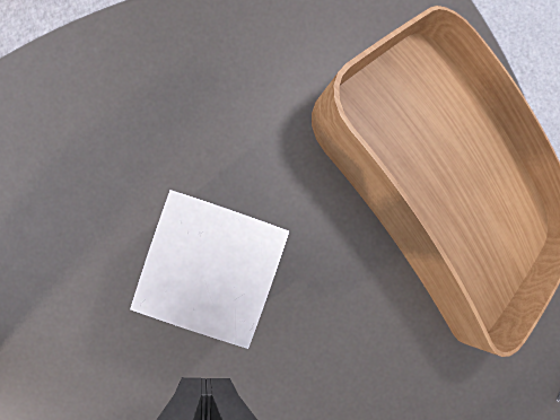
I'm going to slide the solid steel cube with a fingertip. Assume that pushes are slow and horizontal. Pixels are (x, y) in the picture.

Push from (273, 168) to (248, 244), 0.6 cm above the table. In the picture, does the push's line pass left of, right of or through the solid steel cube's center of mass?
Right of it

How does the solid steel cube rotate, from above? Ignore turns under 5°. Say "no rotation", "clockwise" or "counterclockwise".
clockwise
